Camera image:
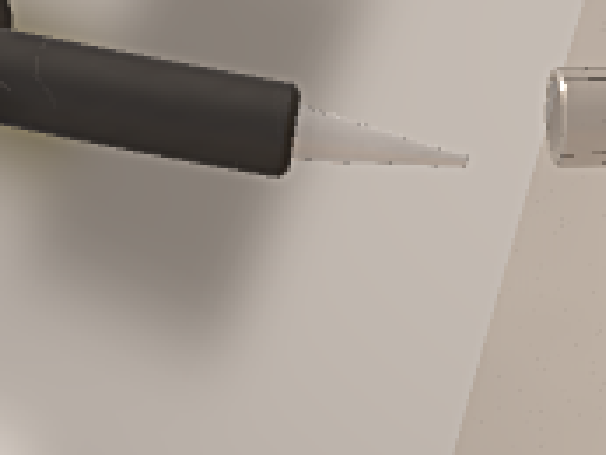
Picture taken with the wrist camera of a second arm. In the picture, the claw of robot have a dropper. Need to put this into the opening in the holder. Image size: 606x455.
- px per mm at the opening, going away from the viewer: 1.7
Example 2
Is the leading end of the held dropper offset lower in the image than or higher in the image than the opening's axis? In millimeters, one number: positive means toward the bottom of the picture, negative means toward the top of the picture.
5.0
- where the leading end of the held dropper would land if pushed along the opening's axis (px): [553, 159]
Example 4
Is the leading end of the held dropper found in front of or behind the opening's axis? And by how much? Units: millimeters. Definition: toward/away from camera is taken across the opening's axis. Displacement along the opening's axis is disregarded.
1.1 mm behind
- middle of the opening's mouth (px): [554, 116]
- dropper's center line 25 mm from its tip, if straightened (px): [252, 163]
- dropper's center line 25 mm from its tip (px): [254, 124]
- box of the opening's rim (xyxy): [546, 78, 561, 155]
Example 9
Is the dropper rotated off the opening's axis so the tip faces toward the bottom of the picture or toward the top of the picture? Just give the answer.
down
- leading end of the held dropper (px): [466, 160]
